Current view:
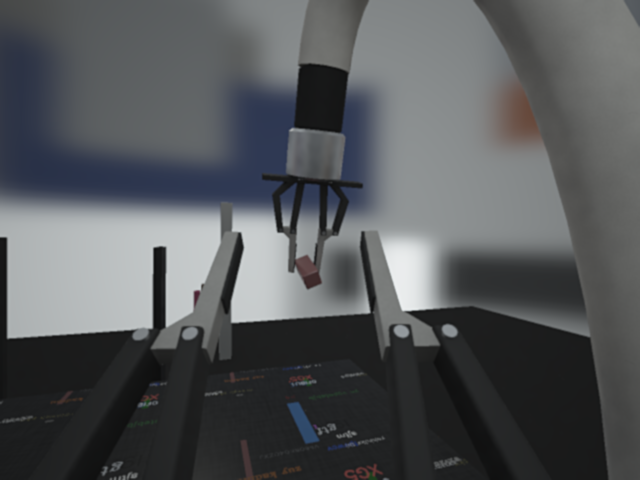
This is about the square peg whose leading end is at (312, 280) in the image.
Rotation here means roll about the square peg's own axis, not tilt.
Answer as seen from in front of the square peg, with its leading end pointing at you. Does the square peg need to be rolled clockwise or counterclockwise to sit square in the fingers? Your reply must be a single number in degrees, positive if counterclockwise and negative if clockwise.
-23
